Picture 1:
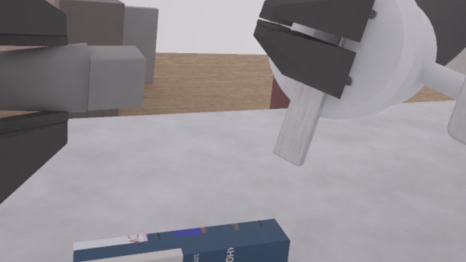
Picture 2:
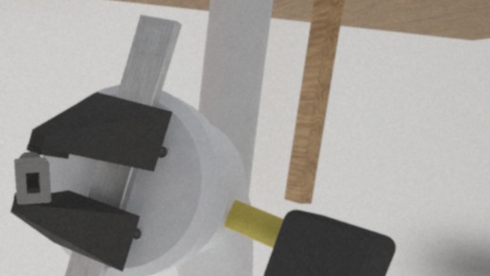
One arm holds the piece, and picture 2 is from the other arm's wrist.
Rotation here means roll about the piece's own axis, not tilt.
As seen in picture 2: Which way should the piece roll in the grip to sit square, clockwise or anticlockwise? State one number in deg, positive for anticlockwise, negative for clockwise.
-18

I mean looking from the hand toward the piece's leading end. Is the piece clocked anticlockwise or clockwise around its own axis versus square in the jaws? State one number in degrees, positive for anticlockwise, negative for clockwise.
-18

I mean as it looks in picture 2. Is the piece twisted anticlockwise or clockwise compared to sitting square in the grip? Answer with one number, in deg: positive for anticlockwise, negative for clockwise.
18

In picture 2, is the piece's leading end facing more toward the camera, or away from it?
Toward
